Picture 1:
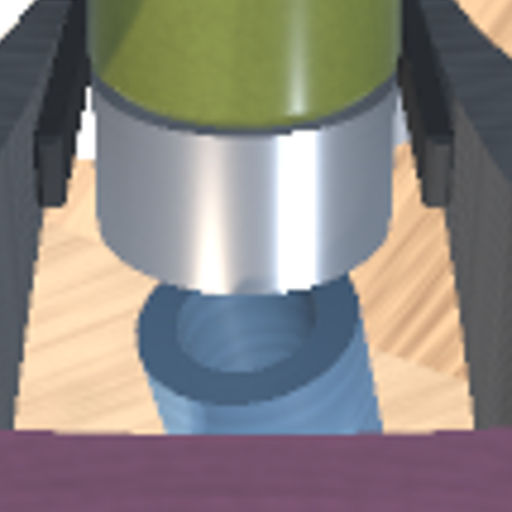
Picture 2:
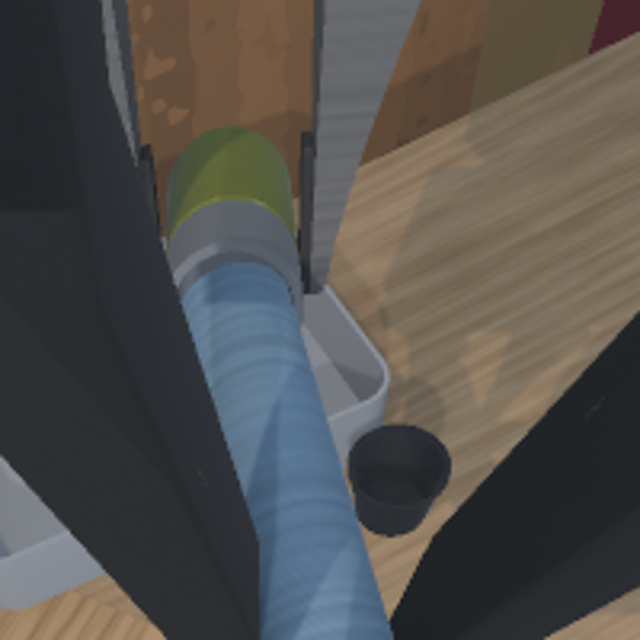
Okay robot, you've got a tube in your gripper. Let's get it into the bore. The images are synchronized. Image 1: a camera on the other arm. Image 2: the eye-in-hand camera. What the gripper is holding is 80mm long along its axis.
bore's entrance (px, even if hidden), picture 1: x=244, y=215
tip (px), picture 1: x=246, y=318
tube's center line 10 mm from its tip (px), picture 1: x=266, y=395
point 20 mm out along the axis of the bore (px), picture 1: x=244, y=410
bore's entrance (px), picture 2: x=232, y=315
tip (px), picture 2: x=233, y=314
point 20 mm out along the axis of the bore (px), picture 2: x=235, y=387
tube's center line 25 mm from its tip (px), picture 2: x=267, y=438
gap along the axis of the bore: 7.2 mm
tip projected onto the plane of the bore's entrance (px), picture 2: x=232, y=289
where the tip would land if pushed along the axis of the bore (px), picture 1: x=246, y=242
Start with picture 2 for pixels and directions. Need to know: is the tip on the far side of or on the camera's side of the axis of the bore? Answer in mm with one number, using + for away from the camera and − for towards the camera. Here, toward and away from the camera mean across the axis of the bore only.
-4.3
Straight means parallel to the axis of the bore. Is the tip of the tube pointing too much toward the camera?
Yes
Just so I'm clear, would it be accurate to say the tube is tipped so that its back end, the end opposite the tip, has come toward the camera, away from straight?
No
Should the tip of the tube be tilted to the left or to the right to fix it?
The tip should be tilted to the right.
